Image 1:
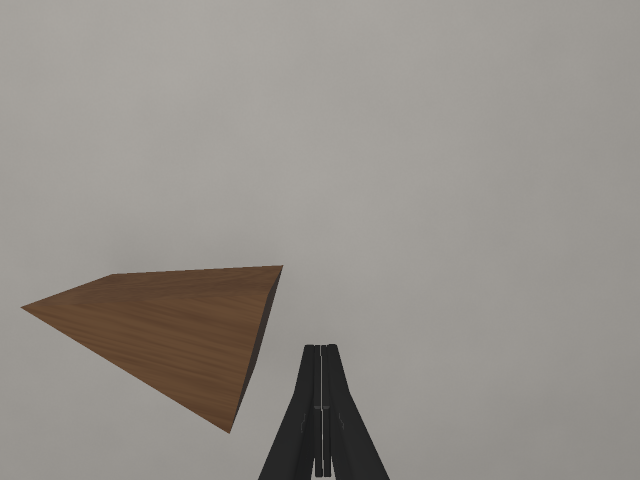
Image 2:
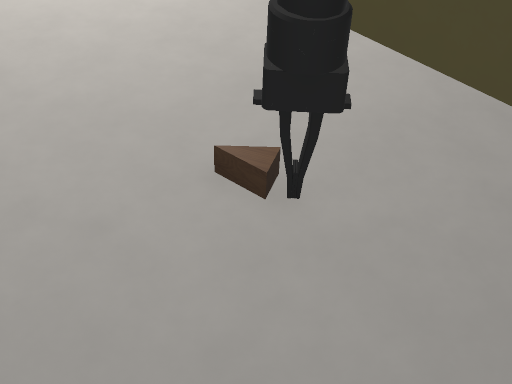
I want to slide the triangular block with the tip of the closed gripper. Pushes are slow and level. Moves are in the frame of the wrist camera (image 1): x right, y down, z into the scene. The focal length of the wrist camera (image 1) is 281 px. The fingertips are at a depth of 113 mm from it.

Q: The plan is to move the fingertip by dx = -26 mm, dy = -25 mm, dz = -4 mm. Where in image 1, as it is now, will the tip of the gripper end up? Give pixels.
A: (253, 310)

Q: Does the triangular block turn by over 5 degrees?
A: Yes
